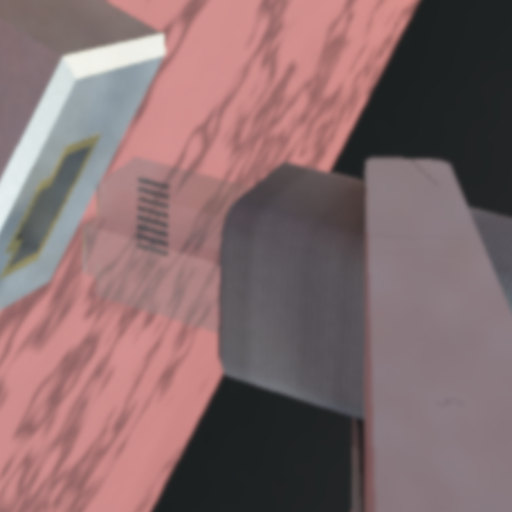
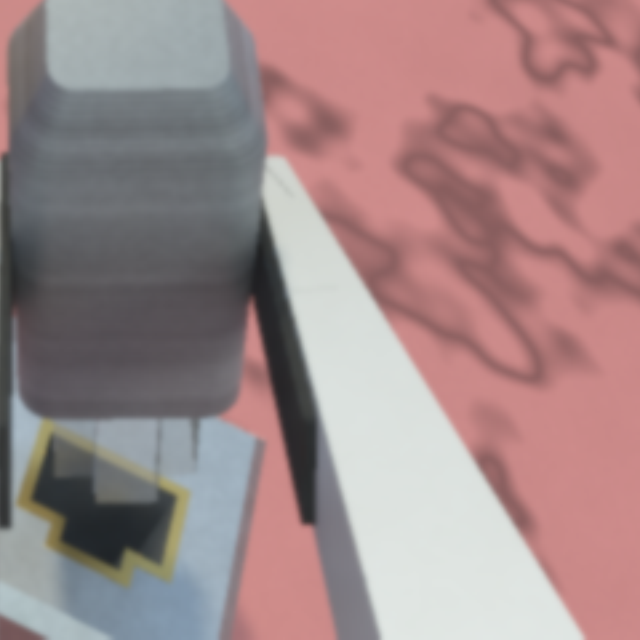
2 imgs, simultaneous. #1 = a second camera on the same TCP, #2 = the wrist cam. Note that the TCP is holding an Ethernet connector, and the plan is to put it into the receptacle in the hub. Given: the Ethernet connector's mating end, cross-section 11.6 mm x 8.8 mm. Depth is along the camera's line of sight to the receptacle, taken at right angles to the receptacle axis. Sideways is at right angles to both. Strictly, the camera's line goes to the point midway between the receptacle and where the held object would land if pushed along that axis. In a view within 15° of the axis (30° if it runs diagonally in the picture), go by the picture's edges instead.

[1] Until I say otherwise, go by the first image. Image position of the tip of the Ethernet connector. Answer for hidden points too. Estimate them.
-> x=114, y=224
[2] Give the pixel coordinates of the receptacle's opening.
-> x=51, y=204
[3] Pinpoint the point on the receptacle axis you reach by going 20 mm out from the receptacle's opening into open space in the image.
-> x=228, y=314
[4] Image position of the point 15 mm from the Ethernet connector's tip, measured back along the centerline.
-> x=252, y=264
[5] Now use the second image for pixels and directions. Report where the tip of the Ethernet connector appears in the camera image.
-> x=122, y=439
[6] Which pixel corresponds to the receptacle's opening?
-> x=104, y=498
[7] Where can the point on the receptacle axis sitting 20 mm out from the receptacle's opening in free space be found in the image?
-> x=196, y=358
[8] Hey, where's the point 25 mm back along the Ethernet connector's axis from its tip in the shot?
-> x=128, y=270
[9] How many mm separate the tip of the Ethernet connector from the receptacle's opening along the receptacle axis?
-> 6.2 mm
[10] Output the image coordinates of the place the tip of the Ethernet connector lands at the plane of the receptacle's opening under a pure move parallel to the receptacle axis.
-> x=96, y=480
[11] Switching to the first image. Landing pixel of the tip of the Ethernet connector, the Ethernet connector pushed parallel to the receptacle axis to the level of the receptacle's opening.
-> x=61, y=192
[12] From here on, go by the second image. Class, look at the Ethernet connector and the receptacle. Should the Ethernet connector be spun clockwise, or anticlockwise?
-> clockwise
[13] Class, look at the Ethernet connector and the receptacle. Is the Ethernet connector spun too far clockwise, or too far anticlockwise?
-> anticlockwise
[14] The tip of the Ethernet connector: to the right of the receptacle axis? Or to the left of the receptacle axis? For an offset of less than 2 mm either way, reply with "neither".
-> neither
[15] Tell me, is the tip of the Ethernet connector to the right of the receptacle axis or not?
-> No
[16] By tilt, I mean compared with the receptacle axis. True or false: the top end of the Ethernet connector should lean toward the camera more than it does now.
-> False
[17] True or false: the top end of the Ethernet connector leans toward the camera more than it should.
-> True
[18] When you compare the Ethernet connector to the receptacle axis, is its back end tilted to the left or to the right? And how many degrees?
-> 14° left
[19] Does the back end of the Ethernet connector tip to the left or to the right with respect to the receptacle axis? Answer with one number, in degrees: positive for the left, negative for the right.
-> 14
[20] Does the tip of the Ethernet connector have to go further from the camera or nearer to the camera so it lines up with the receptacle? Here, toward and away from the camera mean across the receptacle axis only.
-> Nearer
